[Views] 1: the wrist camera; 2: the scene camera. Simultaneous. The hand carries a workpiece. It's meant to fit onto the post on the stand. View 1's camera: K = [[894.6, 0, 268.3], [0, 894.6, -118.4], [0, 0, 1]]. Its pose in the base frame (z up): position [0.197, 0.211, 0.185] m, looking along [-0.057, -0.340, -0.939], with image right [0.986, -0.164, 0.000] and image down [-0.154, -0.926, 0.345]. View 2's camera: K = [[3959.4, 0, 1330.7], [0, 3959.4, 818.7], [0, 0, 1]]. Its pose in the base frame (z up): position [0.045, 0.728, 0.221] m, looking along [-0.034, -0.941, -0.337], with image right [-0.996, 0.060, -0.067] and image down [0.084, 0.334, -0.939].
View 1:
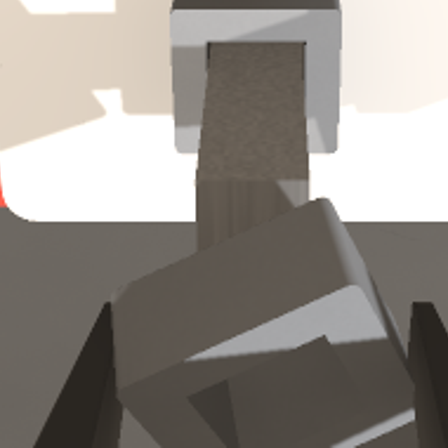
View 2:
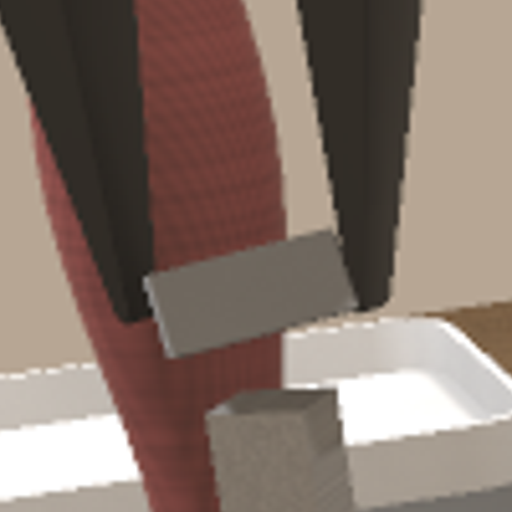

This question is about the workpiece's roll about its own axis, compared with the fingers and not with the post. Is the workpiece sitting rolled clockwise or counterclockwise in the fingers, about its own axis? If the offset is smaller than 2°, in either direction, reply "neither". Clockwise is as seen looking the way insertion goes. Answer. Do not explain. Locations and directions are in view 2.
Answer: counterclockwise
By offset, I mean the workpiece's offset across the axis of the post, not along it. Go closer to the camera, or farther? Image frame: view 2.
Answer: Closer.
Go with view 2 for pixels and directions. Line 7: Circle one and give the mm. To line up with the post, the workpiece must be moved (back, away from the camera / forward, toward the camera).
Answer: Forward, toward the camera, 4.6 mm
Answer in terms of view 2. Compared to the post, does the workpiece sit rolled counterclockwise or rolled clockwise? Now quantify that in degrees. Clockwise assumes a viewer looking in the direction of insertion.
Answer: counterclockwise, 22°
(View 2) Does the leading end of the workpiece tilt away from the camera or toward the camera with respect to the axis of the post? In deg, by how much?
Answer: toward, 12°
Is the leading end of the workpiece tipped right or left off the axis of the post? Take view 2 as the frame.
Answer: right
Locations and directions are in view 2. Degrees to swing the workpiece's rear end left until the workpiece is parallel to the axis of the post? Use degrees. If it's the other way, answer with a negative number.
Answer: -8
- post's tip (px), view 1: [252, 227]
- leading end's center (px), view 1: [260, 307]
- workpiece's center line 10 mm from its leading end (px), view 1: [277, 381]
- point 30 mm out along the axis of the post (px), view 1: [248, 431]
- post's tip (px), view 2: [271, 401]
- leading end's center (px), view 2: [265, 334]
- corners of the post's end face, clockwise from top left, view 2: [205, 415], [241, 391], [336, 387], [302, 411]
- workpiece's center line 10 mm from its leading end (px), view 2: [245, 271]
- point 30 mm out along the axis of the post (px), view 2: [240, 206]
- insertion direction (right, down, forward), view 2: [0.07, 0.94, 0.34]
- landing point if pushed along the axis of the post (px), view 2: [275, 394]
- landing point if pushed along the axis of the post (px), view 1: [261, 253]
